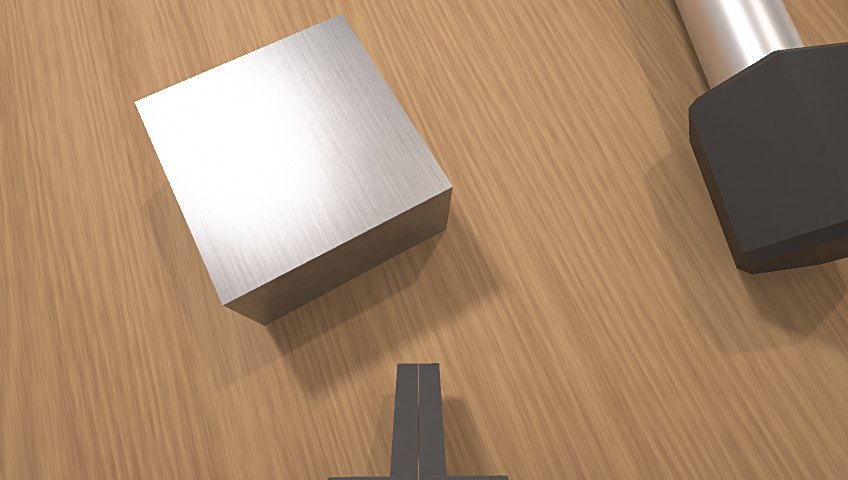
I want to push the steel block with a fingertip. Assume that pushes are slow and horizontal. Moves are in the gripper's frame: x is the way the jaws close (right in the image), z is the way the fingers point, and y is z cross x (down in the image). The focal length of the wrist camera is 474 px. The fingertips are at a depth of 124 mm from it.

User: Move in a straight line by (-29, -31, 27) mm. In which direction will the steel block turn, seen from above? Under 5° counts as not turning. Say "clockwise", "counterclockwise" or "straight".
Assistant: clockwise
